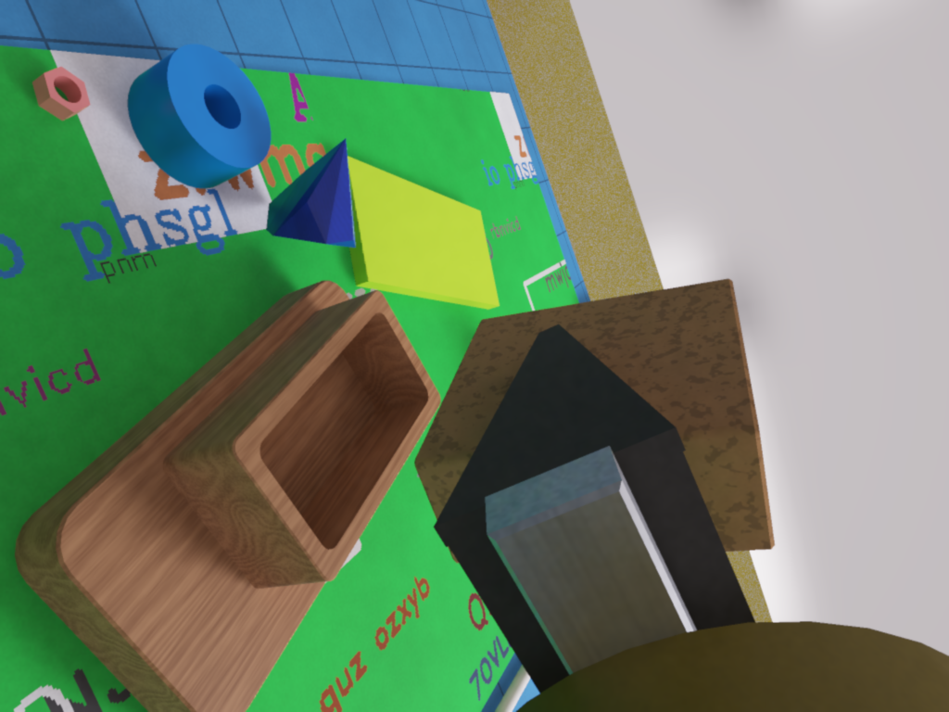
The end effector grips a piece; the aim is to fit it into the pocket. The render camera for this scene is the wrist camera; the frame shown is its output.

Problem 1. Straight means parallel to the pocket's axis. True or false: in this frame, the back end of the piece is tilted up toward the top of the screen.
False

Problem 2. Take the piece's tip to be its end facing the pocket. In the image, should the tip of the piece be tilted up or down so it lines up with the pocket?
down

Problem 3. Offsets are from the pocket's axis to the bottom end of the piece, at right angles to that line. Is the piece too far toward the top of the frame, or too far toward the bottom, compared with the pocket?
Too far toward the bottom

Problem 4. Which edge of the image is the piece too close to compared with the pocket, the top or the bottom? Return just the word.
bottom

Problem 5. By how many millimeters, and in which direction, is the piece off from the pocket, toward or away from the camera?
2.6 mm away from the camera

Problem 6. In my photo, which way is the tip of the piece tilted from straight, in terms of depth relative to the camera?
Toward the camera

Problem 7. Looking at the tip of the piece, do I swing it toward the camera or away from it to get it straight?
Away
